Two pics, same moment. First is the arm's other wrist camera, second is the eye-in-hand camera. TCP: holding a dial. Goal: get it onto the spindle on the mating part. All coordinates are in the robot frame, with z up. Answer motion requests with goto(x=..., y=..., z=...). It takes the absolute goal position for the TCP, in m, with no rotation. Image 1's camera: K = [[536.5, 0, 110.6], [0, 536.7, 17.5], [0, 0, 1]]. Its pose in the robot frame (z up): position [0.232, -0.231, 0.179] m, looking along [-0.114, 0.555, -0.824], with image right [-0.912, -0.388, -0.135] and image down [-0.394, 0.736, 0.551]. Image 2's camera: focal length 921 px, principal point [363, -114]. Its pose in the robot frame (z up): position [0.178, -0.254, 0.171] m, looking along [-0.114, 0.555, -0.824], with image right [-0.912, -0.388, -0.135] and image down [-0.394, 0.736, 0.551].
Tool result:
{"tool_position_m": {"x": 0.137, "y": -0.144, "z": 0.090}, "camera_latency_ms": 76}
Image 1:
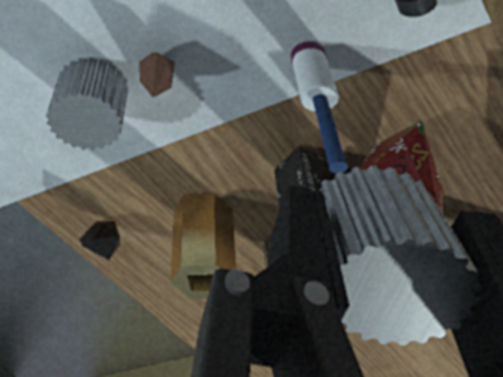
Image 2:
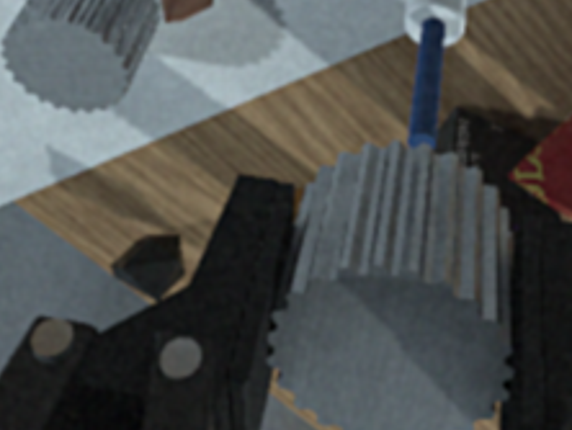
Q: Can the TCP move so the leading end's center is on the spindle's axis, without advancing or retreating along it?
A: goto(x=0.132, y=-0.134, z=0.090)
